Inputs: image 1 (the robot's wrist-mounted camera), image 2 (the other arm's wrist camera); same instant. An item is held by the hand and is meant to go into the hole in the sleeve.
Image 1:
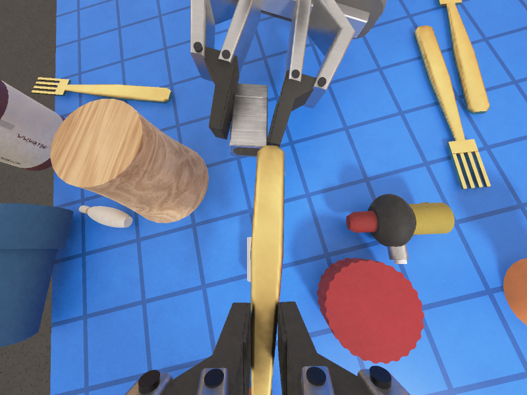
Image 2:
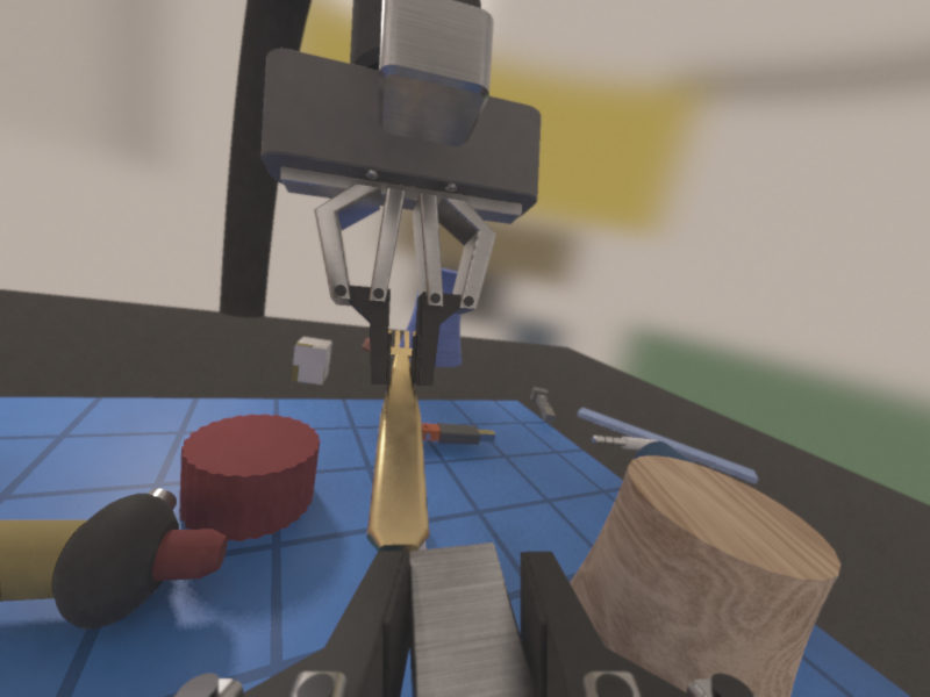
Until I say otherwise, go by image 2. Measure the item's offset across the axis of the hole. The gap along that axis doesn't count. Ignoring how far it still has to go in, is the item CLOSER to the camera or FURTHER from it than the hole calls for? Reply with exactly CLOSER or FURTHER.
CLOSER
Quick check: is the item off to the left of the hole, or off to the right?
It's off to the left.
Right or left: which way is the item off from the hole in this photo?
It's off to the left.
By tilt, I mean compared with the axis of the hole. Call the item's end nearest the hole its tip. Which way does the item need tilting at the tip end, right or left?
Right
